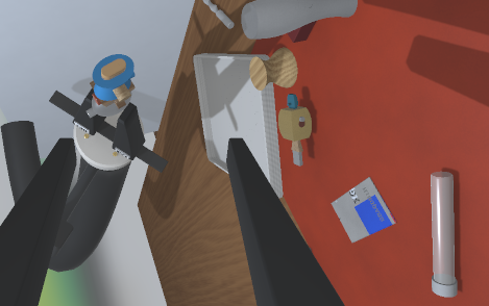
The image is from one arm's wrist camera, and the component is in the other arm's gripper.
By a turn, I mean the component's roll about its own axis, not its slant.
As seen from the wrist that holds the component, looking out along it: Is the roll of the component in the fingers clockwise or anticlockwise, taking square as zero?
anticlockwise
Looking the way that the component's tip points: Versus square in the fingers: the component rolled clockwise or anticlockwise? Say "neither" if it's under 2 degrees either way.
anticlockwise
